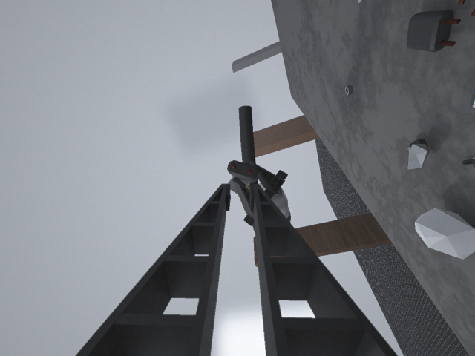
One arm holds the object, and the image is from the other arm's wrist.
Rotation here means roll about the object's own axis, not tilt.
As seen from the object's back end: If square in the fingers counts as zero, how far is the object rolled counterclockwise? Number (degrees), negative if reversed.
-18

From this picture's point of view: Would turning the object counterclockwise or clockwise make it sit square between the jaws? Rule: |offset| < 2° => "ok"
Clockwise

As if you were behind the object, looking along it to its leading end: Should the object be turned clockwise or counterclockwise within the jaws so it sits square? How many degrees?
18° counterclockwise

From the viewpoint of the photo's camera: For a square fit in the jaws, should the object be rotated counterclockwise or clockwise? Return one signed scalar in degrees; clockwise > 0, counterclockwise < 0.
+18

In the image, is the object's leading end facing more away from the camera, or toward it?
Toward
